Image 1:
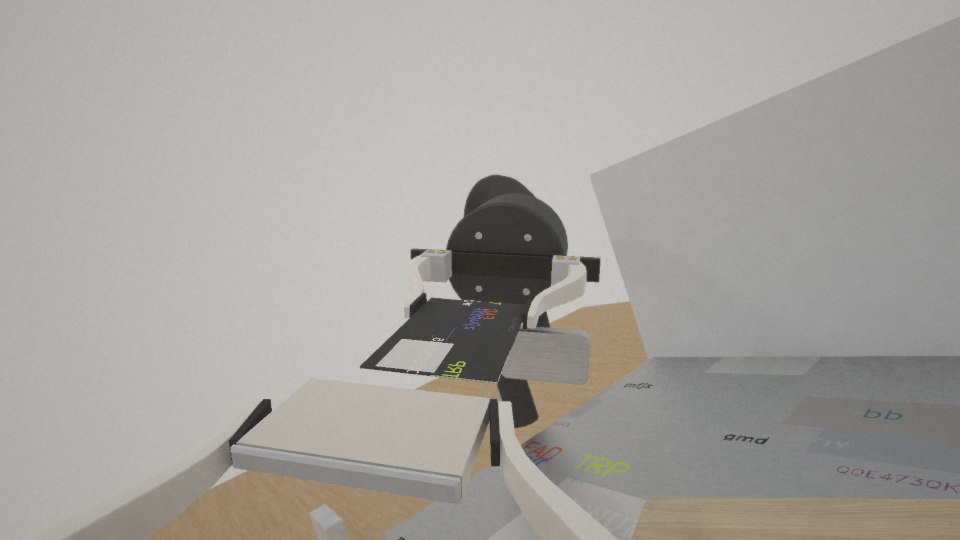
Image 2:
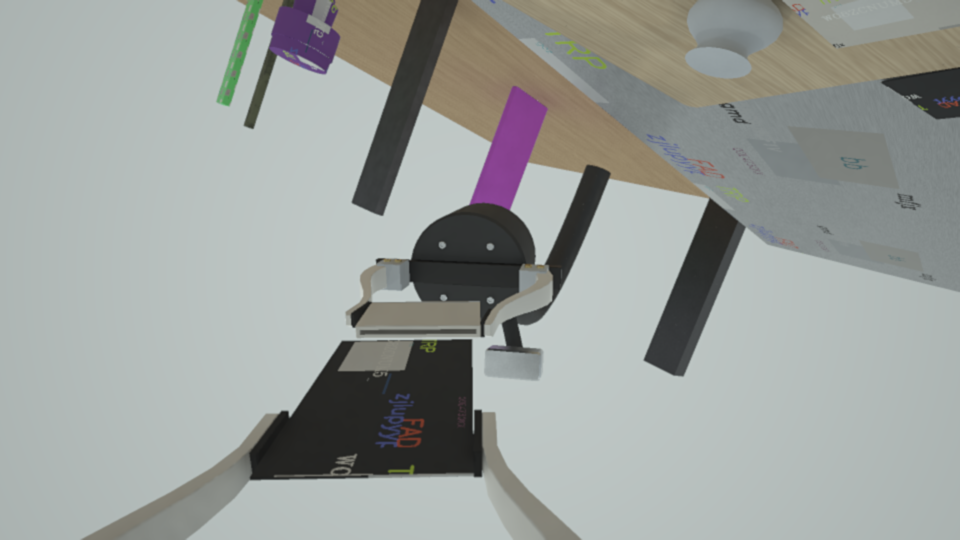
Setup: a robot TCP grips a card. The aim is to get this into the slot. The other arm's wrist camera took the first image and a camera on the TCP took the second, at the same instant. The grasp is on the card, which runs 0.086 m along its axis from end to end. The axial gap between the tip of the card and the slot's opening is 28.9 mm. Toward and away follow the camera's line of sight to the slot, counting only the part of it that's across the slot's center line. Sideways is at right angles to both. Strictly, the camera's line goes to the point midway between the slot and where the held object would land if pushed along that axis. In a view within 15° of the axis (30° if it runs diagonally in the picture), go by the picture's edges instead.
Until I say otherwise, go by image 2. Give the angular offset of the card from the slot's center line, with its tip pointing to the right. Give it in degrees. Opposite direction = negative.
-1

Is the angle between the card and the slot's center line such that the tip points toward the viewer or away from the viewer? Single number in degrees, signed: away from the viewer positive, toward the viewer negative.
0

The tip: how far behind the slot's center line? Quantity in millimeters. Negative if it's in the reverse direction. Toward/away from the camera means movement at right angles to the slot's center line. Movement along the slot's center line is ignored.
-6.7

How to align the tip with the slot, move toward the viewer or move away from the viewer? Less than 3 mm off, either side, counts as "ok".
away

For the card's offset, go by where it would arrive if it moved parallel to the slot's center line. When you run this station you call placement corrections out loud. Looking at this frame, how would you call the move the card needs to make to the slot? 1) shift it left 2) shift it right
2

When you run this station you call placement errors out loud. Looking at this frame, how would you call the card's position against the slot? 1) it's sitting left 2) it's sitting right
1
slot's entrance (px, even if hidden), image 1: (397, 396)
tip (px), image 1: (426, 374)
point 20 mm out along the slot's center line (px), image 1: (419, 367)
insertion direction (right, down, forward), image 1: [-0.21, 0.26, -0.94]
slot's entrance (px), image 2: (417, 331)
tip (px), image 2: (407, 340)
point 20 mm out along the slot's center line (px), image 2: (412, 348)
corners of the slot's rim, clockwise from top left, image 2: (359, 329), (476, 328), (476, 333), (359, 334)
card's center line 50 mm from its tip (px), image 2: (387, 401)
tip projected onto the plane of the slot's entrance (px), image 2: (416, 317)
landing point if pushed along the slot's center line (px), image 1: (397, 416)
